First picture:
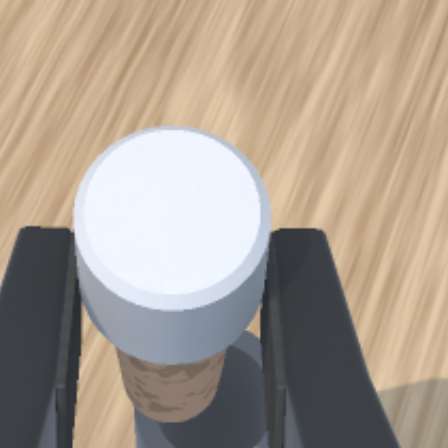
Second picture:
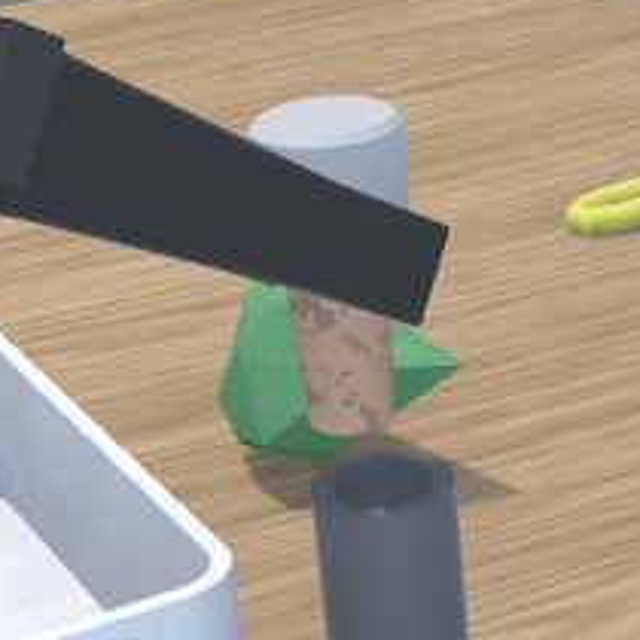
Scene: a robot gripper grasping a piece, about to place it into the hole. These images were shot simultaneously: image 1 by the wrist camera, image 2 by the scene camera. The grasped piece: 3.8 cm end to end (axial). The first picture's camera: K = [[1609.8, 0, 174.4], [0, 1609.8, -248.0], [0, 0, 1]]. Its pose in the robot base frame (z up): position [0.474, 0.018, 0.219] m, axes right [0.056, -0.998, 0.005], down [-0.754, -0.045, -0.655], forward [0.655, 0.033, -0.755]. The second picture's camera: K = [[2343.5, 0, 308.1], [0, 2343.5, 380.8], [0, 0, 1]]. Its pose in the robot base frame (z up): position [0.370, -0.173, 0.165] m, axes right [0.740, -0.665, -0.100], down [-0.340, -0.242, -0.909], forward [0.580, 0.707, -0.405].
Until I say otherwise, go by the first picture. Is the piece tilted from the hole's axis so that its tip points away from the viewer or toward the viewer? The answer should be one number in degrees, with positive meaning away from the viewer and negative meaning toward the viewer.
-1.2
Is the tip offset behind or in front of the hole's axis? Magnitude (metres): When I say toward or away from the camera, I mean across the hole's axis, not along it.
Behind, 0.0002 m
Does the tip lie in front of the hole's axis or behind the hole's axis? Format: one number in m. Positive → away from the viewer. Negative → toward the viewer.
0.0002
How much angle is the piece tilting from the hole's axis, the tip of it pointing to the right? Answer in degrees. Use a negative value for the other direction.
0.1
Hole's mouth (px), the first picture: [213, 401]
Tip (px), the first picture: [171, 372]
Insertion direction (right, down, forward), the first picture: [0.00, 0.66, 0.76]
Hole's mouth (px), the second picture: [382, 482]
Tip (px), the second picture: [351, 417]
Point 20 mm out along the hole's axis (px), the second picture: [367, 329]
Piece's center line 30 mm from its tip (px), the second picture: [331, 179]
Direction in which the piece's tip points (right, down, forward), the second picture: [0.08, 0.92, 0.39]
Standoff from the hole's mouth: 0.0073 m
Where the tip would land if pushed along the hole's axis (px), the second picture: [356, 471]
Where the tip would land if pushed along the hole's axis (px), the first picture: [170, 397]
